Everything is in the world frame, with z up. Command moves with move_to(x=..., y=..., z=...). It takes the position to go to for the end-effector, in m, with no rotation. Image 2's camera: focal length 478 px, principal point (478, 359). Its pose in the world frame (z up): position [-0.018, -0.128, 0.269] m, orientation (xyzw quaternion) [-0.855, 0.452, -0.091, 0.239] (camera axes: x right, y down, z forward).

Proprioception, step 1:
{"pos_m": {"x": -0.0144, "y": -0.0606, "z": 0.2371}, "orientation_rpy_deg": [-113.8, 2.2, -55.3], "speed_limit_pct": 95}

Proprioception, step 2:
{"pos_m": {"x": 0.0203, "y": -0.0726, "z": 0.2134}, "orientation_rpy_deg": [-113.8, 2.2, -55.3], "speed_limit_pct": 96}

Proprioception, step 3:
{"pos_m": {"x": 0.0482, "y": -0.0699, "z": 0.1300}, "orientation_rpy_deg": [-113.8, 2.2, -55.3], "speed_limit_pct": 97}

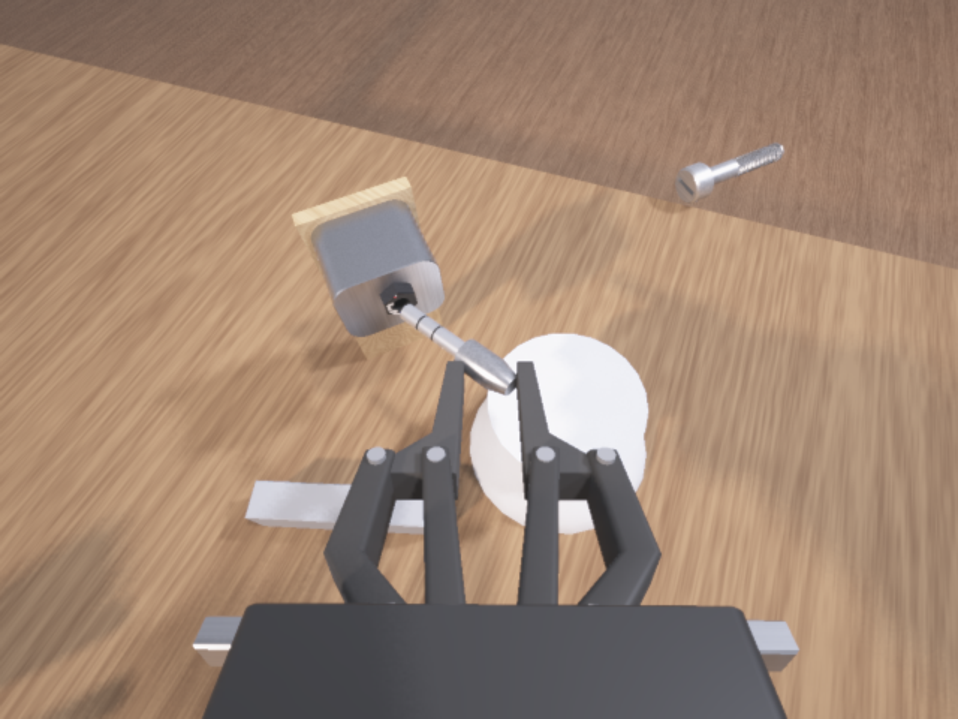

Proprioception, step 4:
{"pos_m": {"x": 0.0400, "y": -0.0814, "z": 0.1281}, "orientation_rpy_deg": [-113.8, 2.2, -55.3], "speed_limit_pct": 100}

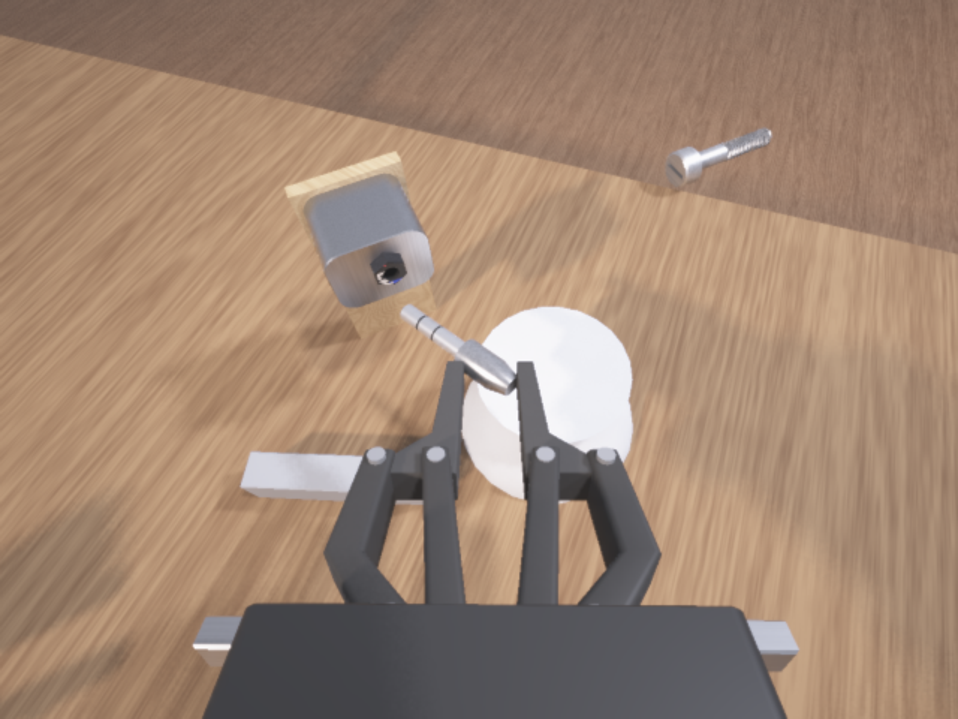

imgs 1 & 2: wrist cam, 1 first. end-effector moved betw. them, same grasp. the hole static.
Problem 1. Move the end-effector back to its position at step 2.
move_to(x=0.0203, y=-0.0726, z=0.2134)
